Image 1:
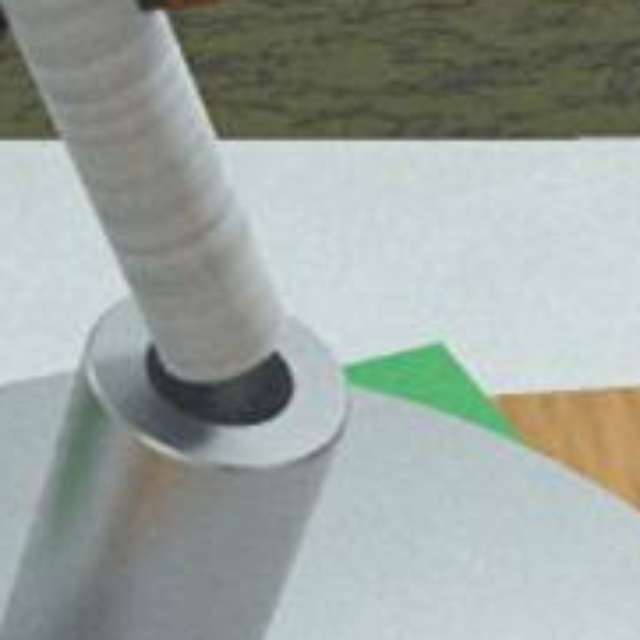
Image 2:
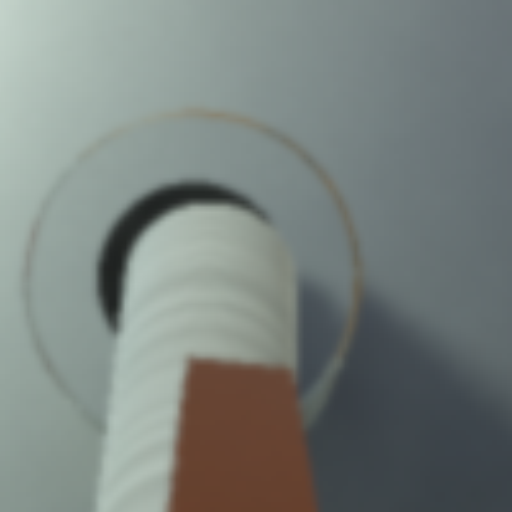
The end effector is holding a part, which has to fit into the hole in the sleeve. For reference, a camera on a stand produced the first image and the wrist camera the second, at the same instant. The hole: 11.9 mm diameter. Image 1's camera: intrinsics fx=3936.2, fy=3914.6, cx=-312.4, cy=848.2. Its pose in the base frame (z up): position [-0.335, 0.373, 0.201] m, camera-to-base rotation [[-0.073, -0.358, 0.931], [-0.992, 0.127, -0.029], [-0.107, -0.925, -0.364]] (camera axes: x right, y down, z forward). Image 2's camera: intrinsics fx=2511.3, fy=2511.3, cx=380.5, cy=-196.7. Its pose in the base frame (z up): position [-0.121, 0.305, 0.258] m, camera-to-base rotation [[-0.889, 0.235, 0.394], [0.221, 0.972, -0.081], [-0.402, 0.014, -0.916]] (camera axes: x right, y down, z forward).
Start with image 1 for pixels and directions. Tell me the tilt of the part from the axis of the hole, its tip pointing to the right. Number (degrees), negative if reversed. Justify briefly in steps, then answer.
Tip at (223, 334)
30 mm back along its center line: (93, 32)
If it were straight, that would be at (330, 23)
The difference has a component of 222.1 px to the left
At about 14.13 px/mm, that's 222.1 / 14.13 = 15.7 mm
Its tail end leans asin(15.7 / 30) = 32° that way, so its tip points to the right
Answer: 32
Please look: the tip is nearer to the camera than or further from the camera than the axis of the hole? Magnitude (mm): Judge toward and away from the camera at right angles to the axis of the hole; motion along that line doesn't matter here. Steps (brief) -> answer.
Tip at (223, 334), hole at (219, 373)
Gap along the axis ≈ 5.0 mm
Pushed straight in, it lands at (207, 382)
Its miss has a component of 11.9 px nearer to the camera
Scale that way ≈ 8.47 px/mm
Offset = 11.9 / 8.47 = 1.4 mm
Answer: 1.4 mm nearer
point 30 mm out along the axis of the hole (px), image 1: (323, 69)
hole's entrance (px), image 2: (192, 276)
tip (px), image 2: (211, 281)
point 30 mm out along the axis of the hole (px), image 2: (178, 205)
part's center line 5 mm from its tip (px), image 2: (209, 319)
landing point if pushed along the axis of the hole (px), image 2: (212, 291)
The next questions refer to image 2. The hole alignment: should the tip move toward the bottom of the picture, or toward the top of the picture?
up
